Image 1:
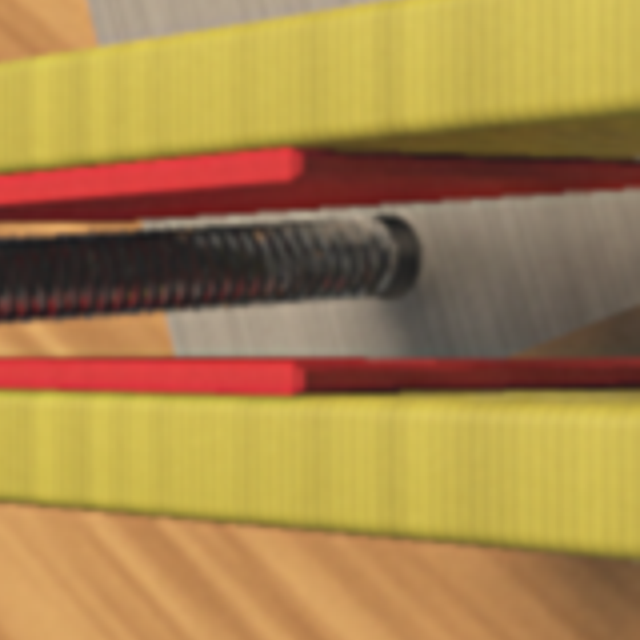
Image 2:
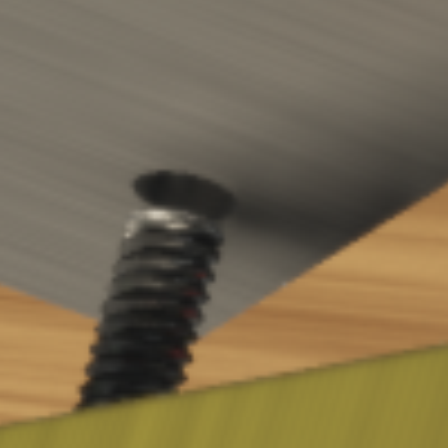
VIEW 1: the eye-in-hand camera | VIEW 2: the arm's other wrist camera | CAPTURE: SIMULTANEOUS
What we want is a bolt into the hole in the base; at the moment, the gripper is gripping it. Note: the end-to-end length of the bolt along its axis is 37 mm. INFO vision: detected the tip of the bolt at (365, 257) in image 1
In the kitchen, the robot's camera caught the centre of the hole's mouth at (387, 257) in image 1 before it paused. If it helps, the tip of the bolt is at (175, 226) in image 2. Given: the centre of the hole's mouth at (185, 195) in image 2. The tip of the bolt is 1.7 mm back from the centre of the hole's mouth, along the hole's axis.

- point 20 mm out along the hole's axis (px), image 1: (116, 260)
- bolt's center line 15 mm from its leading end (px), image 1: (163, 270)
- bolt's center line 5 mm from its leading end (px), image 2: (150, 320)
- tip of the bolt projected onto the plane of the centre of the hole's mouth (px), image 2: (185, 195)
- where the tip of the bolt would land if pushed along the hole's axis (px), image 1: (387, 257)
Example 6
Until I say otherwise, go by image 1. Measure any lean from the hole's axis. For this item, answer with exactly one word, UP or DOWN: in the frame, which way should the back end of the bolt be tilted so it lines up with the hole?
UP
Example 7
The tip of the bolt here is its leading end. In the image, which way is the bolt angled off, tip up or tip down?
Tip up
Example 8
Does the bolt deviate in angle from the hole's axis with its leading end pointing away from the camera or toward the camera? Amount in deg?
0°
